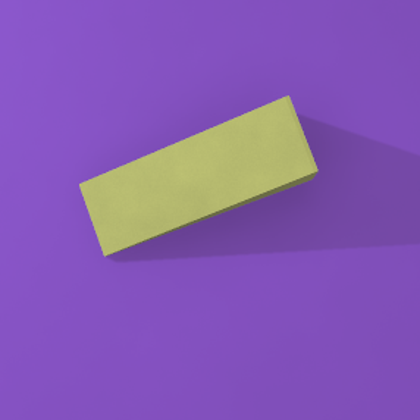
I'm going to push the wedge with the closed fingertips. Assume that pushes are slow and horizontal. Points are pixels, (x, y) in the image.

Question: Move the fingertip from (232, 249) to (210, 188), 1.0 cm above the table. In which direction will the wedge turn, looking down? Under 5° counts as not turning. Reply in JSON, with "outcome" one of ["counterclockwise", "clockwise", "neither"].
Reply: {"outcome": "clockwise"}
